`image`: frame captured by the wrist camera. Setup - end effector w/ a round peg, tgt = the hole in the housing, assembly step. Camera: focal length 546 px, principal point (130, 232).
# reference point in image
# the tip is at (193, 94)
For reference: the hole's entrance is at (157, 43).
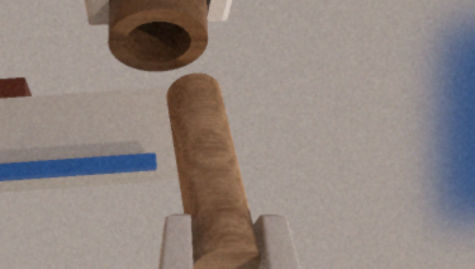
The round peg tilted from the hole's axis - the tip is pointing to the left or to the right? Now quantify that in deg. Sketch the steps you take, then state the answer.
Tip at (193, 94)
30 mm back along its center line: (211, 188)
If it were straight, that would be at (197, 209)
The difference has a component of 13.3 px to the right
At about 4.5 px/mm, that's 13.3 / 4.5 = 3.0 mm
Its tail end leans asin(3.0 / 30) = 6° that way, so its tip points to the left
Final answer: Left, 6°
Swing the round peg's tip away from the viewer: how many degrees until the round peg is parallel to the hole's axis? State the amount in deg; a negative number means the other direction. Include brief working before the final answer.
If it were straight, the round peg would be seen about 59° from end-on
It's seen about 42° from end-on
Its tail end leans 59 - 42 = 17° toward the viewer, so its tip points away from the viewer
Final answer: -17
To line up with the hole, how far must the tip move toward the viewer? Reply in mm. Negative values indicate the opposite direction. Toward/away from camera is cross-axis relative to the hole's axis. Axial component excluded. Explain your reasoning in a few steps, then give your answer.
Tip at (193, 94), hole at (157, 43)
Gap along the axis ≈ 2.3 mm
Pushed straight in, it lands at (193, 86)
Its miss has a component of 45.1 px away from the viewer
Scale that way ≈ 2.48 px/mm
Offset = 45.1 / 2.48 = 18.2 mm
Final answer: +18.2
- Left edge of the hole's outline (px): (125, 44)
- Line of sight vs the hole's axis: 54°
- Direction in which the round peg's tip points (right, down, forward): [-0.06, -0.81, 0.58]
